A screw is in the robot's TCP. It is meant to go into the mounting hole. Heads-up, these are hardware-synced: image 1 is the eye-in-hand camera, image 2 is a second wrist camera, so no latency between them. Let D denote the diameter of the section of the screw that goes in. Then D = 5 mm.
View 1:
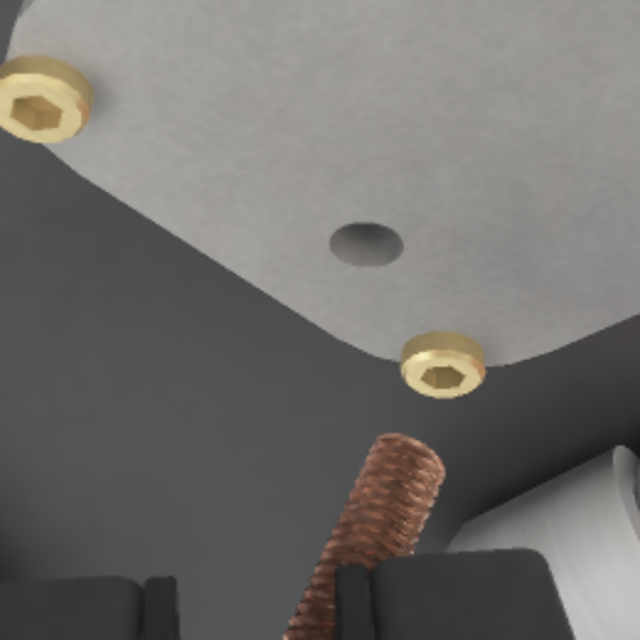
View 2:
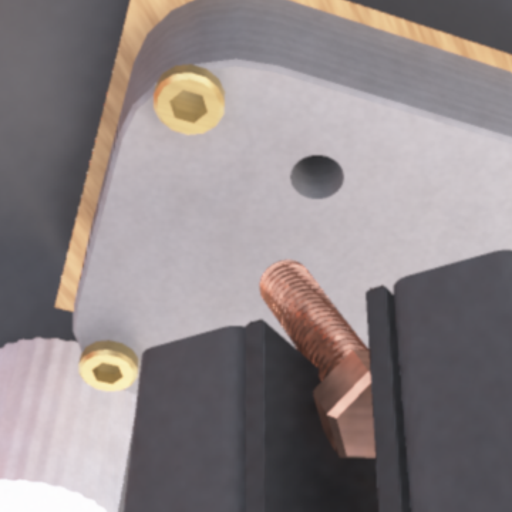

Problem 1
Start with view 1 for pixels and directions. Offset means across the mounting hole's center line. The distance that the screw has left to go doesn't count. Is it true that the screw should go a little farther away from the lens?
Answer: No
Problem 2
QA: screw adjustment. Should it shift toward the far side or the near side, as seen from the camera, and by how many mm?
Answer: Near side, 0.7 mm
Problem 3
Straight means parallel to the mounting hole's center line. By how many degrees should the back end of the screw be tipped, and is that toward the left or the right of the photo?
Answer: 22°, toward the right.
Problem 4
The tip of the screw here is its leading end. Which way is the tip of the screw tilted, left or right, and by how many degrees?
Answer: Right, 22 degrees
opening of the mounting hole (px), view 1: [366, 245]
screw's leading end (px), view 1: [410, 455]
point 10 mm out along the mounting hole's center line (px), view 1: [360, 370]
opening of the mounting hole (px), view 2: [317, 177]
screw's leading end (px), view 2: [283, 282]
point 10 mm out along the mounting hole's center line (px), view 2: [318, 237]
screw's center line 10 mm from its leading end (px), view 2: [322, 336]
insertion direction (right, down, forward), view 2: [-0.05, -0.68, 0.74]
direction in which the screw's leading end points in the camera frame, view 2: [-0.39, -0.49, 0.78]
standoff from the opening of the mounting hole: 15.4 mm
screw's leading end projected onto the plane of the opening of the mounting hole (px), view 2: [284, 185]
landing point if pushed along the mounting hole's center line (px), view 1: [412, 252]
